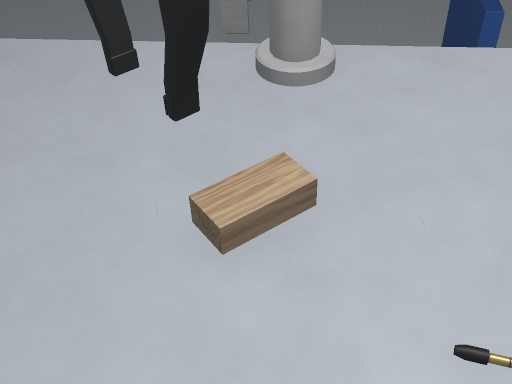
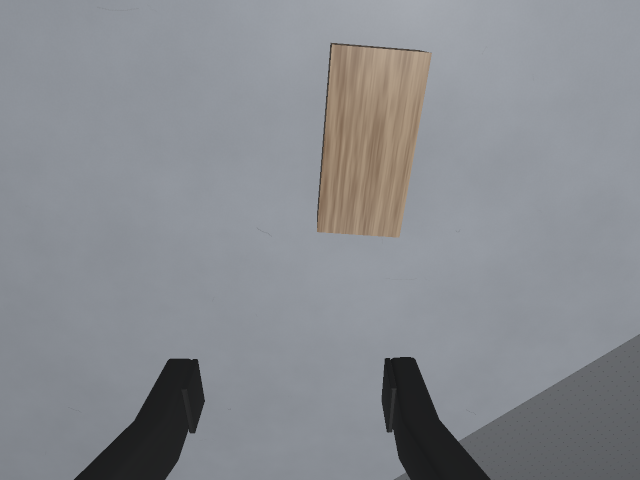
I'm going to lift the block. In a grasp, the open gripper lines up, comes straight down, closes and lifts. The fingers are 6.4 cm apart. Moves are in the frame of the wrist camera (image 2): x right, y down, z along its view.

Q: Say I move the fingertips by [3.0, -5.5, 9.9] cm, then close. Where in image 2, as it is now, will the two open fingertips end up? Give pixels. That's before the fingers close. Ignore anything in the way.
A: [300, 230] and [409, 229]

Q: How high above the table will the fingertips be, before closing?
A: 1.3 cm

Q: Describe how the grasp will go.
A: It's held firmly, and lifts cleanly.

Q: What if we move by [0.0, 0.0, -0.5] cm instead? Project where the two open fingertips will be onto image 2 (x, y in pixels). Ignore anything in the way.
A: [197, 385] and [385, 384]
